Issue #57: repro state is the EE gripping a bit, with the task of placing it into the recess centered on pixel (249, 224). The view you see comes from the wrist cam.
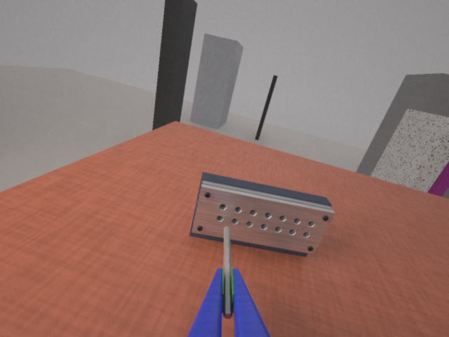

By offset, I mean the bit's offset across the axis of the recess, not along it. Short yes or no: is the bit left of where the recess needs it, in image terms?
Yes
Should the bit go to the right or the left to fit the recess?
It should go to the right.
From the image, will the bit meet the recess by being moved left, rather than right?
No
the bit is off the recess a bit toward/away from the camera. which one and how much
toward, 2.7 mm
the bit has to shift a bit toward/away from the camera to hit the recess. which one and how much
away, 2.7 mm
